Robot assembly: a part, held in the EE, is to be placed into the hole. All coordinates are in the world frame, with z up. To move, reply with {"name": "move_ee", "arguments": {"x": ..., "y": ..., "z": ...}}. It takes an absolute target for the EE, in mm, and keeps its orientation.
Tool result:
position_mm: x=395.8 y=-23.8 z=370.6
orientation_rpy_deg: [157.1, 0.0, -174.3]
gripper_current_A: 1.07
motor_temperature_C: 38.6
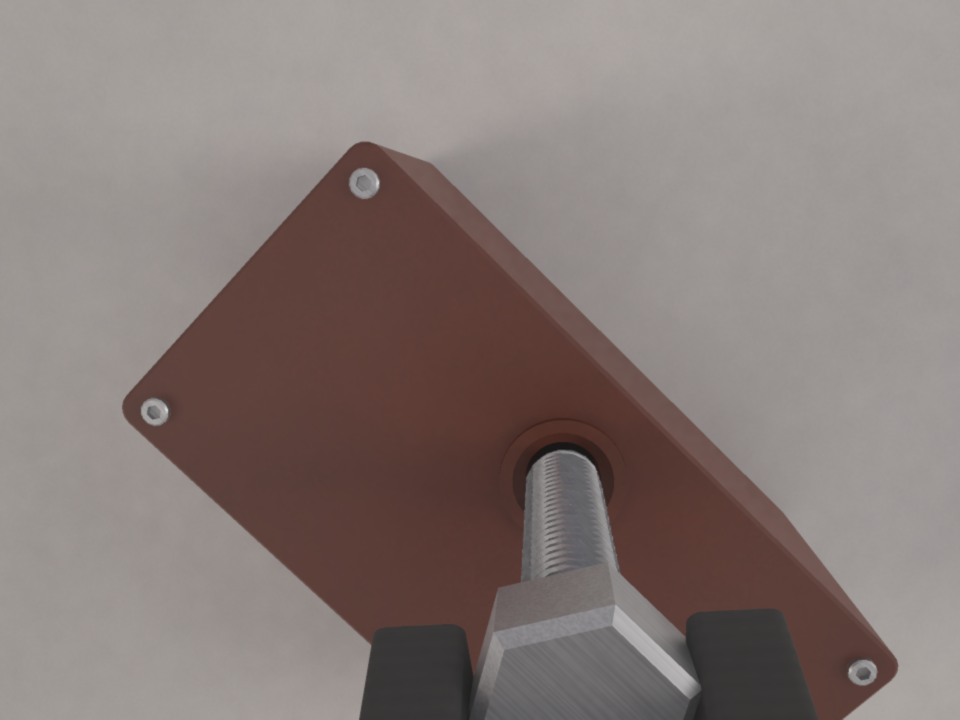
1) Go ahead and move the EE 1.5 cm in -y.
{"name": "move_ee", "arguments": {"x": 395.8, "y": -38.8, "z": 370.6}}
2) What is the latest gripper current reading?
1.07 A
